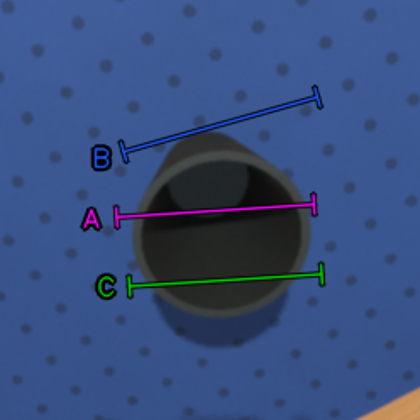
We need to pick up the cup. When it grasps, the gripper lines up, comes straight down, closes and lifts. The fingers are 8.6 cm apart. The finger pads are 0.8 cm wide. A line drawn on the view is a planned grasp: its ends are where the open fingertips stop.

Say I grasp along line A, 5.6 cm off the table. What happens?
It's held firmly, and lifts cleanly.
